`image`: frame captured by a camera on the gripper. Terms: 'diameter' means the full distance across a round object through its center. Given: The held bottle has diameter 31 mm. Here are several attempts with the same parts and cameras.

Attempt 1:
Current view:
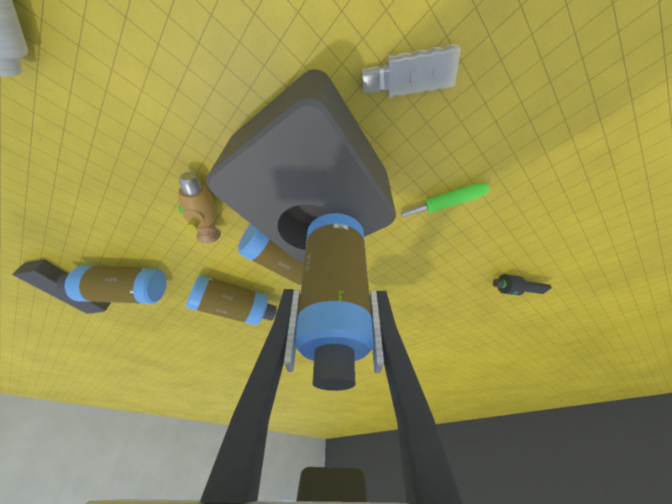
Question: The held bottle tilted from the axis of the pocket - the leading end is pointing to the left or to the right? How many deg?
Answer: 0°
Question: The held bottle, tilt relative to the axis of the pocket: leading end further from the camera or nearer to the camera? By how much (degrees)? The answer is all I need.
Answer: 0°
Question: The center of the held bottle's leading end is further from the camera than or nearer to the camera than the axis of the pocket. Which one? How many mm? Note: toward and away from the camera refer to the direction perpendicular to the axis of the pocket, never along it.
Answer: 0 mm
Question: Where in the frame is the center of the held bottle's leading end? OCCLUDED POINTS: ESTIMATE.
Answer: [335, 232]
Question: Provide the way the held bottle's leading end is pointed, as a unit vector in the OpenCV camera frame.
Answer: [0.01, -0.75, 0.67]
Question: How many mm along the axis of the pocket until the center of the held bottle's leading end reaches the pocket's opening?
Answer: 1 mm

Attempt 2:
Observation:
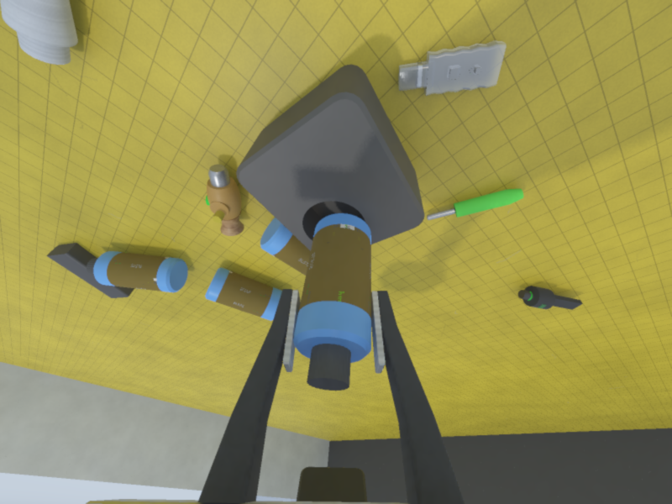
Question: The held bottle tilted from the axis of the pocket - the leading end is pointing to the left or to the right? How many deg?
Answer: 0°
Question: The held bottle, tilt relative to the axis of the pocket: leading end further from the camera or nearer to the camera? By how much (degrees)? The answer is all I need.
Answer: Nearer, 1°
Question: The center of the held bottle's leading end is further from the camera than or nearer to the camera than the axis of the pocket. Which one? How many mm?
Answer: Further, 3 mm
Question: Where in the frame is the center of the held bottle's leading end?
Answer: [342, 232]
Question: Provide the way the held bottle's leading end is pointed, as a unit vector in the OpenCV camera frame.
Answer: [0.09, -0.75, 0.66]
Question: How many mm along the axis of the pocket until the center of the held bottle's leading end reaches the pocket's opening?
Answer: 0 mm

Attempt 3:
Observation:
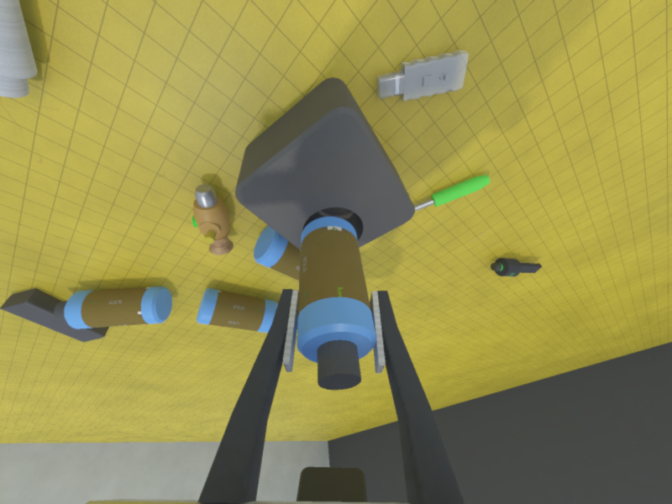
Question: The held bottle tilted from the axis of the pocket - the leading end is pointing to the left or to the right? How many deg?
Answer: Right, 2°
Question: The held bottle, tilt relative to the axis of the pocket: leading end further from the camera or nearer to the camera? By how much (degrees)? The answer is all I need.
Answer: Further, 4°
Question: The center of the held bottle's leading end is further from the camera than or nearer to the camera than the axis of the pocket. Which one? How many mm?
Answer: 0 mm
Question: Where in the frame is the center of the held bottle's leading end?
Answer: [328, 236]
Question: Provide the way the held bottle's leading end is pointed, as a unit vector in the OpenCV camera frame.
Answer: [-0.07, -0.69, 0.72]
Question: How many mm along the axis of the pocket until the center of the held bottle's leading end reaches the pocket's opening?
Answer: 3 mm

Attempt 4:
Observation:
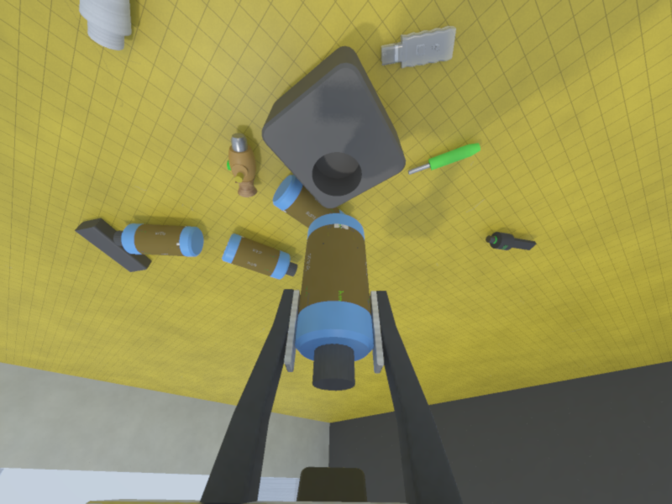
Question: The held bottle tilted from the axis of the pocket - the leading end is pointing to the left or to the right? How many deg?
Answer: 0°
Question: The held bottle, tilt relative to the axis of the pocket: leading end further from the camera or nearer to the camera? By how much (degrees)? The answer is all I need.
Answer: 0°
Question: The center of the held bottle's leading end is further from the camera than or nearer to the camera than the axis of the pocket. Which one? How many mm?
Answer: 0 mm
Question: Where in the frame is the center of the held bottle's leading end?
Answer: [336, 232]
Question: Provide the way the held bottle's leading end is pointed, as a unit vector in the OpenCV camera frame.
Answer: [0.01, -0.75, 0.67]
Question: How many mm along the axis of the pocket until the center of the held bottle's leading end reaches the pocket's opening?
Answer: 57 mm

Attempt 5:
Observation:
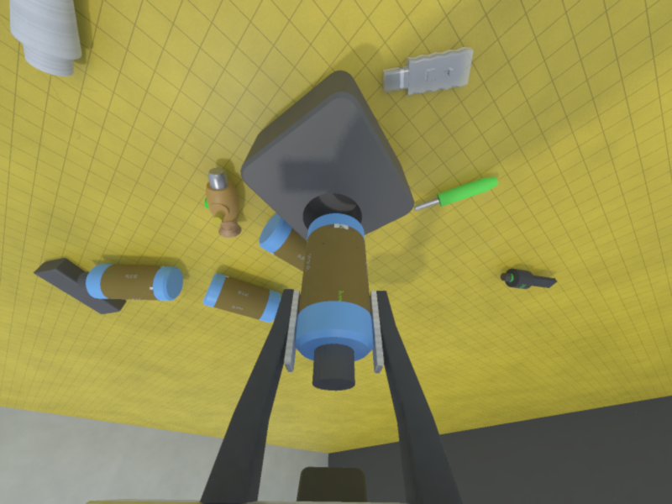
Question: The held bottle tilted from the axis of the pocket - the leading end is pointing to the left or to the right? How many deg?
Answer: Right, 1°
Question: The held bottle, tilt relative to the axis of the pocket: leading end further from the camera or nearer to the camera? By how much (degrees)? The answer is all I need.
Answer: Nearer, 3°
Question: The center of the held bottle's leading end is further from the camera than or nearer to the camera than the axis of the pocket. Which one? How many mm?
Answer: 0 mm
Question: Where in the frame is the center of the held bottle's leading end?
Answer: [336, 232]
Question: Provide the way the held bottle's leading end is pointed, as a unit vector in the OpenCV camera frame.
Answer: [0.01, -0.75, 0.67]
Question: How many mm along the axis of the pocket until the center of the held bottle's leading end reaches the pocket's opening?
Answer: 12 mm

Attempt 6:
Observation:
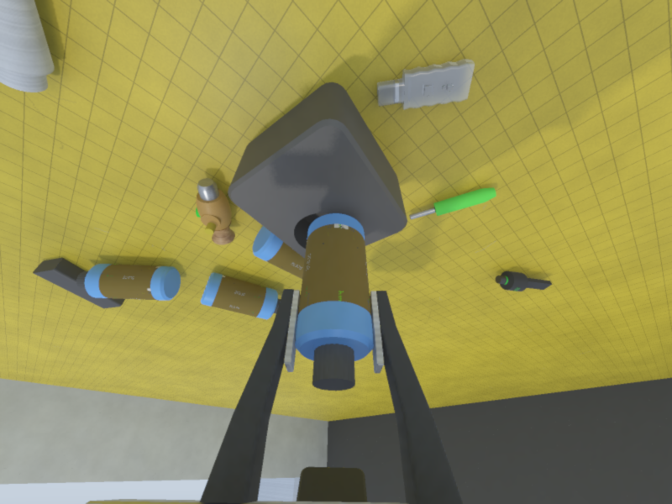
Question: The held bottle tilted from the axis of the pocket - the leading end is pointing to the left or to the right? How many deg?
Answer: 0°
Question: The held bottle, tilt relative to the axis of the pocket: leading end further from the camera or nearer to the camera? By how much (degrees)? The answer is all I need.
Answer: Further, 3°
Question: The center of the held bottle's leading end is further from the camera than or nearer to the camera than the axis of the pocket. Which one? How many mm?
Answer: Nearer, 6 mm
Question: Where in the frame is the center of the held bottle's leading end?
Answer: [336, 232]
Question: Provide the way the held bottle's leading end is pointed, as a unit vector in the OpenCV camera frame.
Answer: [0.01, -0.75, 0.67]
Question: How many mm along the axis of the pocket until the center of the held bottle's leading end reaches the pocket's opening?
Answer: 3 mm

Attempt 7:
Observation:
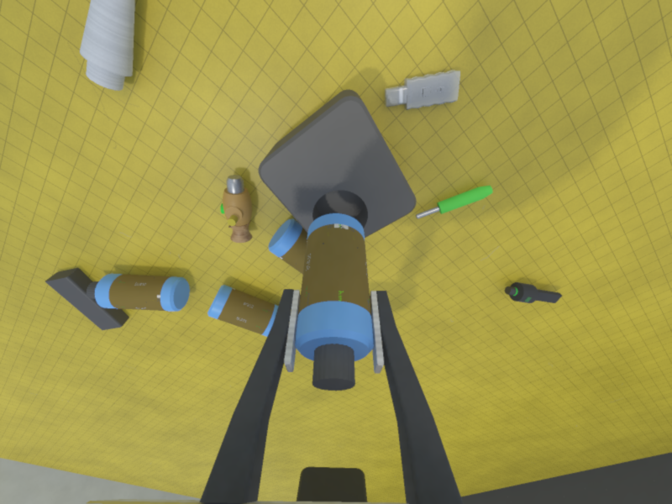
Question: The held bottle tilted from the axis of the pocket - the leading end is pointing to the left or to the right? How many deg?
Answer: 0°
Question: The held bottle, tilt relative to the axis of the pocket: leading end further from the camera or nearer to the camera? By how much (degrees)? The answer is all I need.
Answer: Nearer, 13°
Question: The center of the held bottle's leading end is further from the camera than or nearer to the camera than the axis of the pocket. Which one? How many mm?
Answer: Nearer, 2 mm
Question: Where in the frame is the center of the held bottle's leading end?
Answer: [336, 232]
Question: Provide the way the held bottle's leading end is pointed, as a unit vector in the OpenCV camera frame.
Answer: [0.01, -0.75, 0.67]
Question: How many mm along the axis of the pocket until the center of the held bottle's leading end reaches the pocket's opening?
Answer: 23 mm

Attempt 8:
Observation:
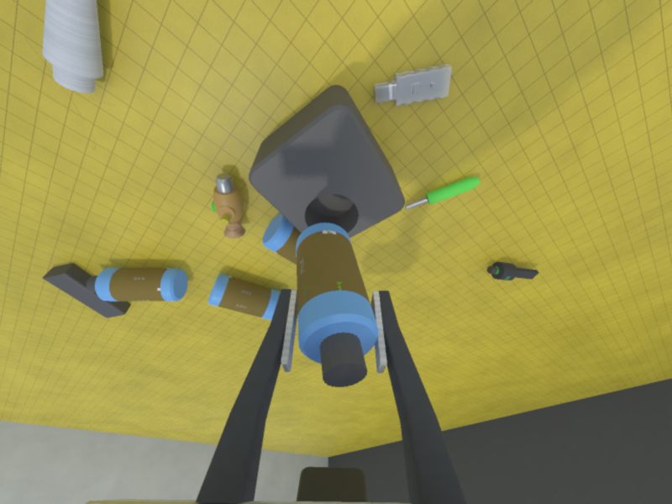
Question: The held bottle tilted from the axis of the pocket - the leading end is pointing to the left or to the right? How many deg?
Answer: Left, 6°
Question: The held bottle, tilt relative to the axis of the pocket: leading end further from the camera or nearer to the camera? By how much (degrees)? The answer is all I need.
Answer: Further, 8°
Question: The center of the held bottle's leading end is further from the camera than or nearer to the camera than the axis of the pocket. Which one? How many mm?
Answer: 0 mm
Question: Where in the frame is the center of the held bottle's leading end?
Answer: [323, 244]
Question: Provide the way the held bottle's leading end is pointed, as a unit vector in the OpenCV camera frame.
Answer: [-0.13, -0.59, 0.79]
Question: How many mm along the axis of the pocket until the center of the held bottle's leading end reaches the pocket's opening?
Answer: 26 mm
